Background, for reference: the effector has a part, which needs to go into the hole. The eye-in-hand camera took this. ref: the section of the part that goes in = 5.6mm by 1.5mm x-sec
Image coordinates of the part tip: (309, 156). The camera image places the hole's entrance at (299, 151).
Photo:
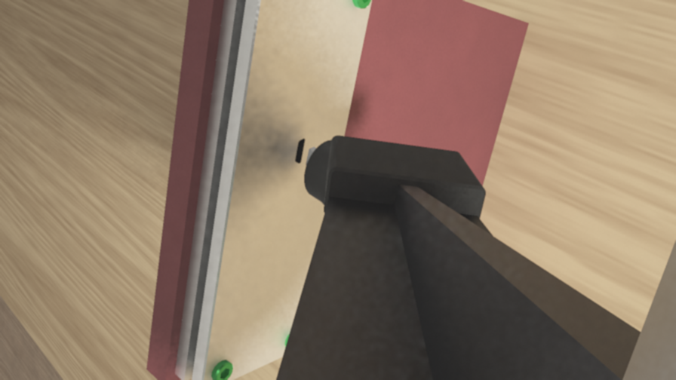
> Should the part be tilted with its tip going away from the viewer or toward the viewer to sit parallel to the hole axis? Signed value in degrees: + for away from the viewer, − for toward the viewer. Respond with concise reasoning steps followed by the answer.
Tip at (309, 156)
10 mm back along its center line: (331, 174)
If it were straight, that would be at (339, 169)
The difference has a component of 4.4 px toward the viewer
At about 2.49 px/mm, that's 4.4 / 2.49 = 1.8 mm
Its back end leans asin(1.8 / 10) = 10° that way, so its tip points away from the viewer
Final answer: -10
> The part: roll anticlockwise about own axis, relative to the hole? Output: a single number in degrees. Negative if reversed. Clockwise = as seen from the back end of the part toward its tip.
5
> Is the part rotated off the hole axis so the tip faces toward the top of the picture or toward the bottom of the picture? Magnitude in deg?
Up, 11°
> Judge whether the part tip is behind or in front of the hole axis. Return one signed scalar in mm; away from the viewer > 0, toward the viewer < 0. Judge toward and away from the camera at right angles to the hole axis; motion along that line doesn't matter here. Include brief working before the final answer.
Tip at (309, 156), hole at (299, 151)
Gap along the axis ≈ 2.0 mm
Pushed straight in, it lands at (303, 154)
Its miss has a component of 4.7 px away from the viewer
Scale that way ≈ 2.59 px/mm
Offset = 4.7 / 2.59 = 1.8 mm
Final answer: 1.8
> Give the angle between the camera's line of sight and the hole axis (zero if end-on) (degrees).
50°
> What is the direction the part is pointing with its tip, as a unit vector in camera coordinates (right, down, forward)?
[-0.55, -0.46, 0.69]
